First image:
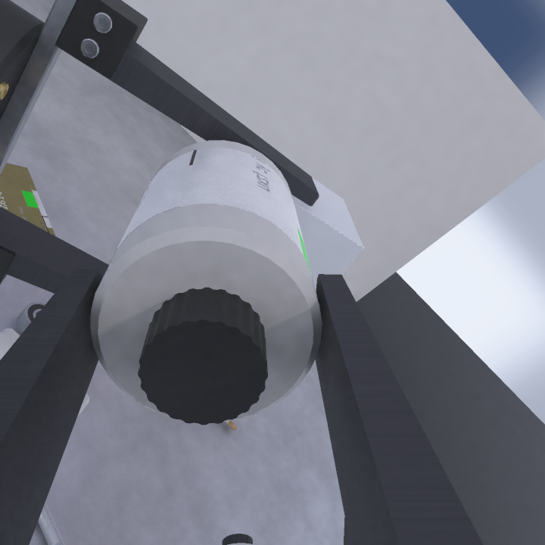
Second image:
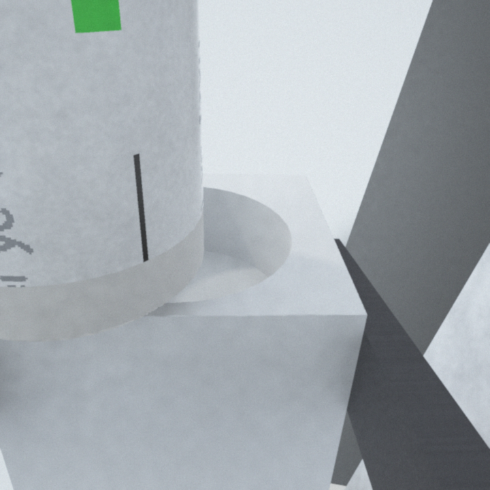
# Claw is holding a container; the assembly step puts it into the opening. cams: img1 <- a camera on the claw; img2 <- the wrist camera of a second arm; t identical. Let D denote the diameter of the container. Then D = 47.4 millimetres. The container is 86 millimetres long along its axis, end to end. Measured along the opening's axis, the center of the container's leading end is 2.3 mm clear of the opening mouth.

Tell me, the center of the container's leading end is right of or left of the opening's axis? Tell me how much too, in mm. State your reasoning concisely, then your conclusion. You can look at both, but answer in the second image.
Leading end at (74, 262), opening at (178, 232)
Gap along the axis ≈ 2.3 mm
Pushed straight in, it lands at (76, 272)
Its miss has a component of 104.5 px left
Scale that way ≈ 5.13 px/mm
Offset = 104.5 / 5.13 = 20.4 mm
Answer: Left, 20.4 mm

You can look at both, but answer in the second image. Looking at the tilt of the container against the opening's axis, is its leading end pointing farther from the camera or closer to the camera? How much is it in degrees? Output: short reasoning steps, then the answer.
Leading end at (74, 262)
30 mm back along its center line: (45, 96)
If it were straight, that would be at (48, 96)
The difference has a component of 0.8 px farther from the camera
At about 1.82 px/mm, that's 0.8 / 1.82 = 0.4 mm
Its rear end leans asin(0.4 / 30) = 1° that way, so its leading end points closer to the camera
Answer: Closer, 1°

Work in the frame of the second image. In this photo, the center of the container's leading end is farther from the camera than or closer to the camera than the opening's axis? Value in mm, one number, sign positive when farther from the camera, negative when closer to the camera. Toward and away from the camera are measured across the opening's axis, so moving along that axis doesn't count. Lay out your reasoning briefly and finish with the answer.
The second image: leading end at (74, 262), opening at (178, 232)
The first image: leading end at (220, 212), opening at (229, 273)
Let g be the gap along the axis, d the offset away from the second image's camera, and s the offset to the right in the second image
s ≈ -20.4 mm
In the second image it looks -4.9 mm out along the axis: 0.87 g + 0.49 d + 0.05 s = -4.9
In the first image it looks -4.7 mm across the axis (right is positive): 0.95 d - 0.32 s = -4.7
Solving: g = 2.2 mm, d = -11.8 mm
Answer: -11.8
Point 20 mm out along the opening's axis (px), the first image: (226, 302)
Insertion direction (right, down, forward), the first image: [-0.03, -0.45, 0.89]
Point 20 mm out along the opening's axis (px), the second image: (175, 143)
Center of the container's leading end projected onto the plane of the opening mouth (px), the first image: (220, 209)

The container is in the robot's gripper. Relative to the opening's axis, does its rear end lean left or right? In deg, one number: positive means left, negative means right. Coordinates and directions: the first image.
-1
